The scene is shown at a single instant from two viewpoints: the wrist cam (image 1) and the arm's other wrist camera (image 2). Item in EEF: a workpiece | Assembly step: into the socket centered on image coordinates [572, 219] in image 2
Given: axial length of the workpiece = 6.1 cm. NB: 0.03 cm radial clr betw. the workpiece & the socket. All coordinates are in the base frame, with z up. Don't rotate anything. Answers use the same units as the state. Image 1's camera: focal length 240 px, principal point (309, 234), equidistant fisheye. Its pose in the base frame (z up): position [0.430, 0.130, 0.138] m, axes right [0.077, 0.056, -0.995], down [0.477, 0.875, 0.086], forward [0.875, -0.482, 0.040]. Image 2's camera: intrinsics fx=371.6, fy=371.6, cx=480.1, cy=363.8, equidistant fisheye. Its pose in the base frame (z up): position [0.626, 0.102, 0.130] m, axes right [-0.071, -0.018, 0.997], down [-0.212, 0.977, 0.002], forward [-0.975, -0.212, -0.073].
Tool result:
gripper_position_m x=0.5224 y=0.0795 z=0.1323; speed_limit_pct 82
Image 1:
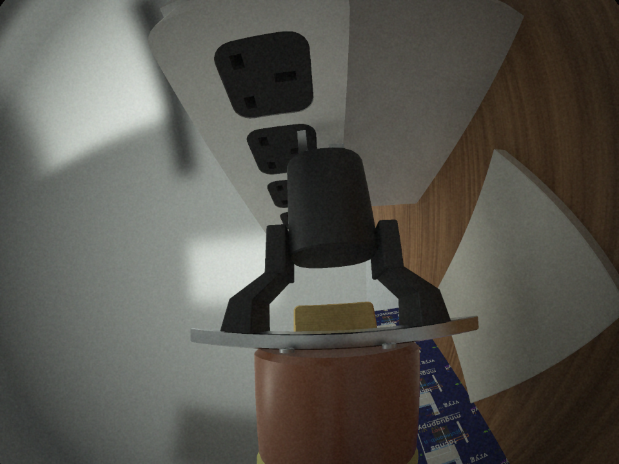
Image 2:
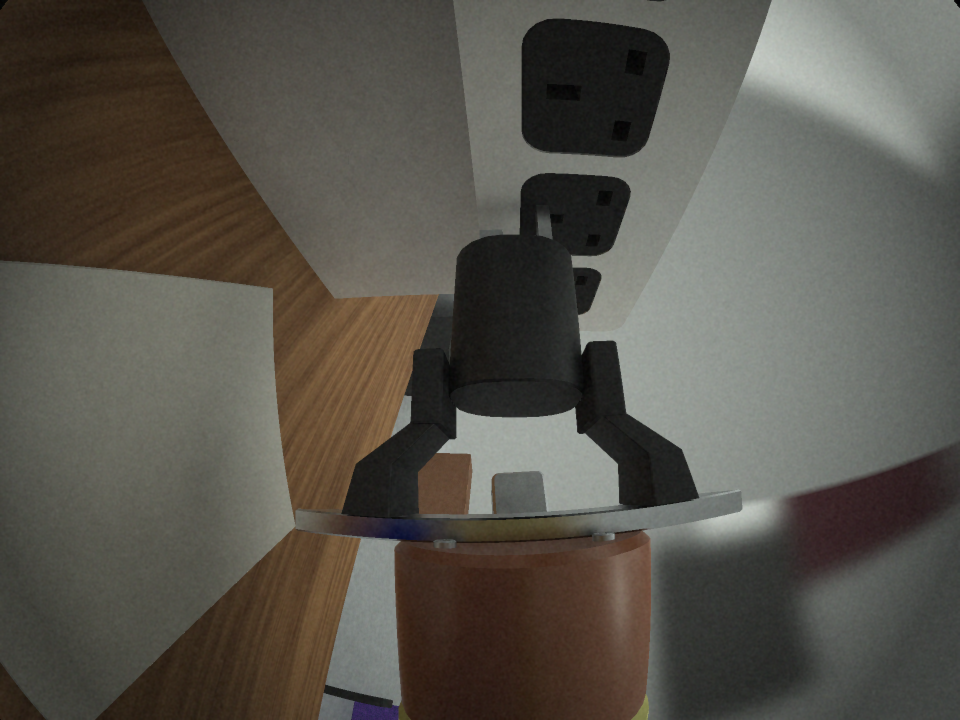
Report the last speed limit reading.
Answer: 82%
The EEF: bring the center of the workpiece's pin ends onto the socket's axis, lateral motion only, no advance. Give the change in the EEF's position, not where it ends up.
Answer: x=0.0045 y=-0.0007 z=0.0206
